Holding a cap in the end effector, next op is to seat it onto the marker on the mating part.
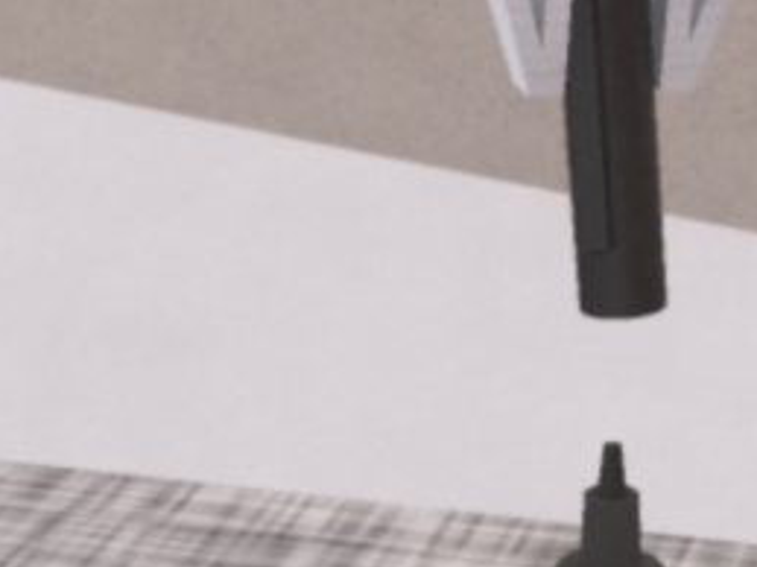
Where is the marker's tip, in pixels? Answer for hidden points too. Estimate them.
[612, 444]
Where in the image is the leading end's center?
[623, 308]
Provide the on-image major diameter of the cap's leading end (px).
90 px
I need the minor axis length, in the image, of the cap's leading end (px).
24 px
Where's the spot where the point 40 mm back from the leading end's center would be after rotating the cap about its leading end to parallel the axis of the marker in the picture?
[629, 27]
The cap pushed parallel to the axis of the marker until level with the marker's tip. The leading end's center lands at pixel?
[620, 441]
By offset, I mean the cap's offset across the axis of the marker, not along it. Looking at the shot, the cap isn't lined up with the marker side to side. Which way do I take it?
Left
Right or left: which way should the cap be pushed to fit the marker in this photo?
It should be pushed to the left.
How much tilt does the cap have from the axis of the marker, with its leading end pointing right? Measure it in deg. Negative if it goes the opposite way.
5.0
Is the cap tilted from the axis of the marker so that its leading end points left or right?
right
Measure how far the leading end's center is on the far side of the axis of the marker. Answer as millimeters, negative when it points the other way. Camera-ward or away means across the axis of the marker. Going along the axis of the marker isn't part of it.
1.0
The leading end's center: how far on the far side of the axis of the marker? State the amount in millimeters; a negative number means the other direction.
1.0
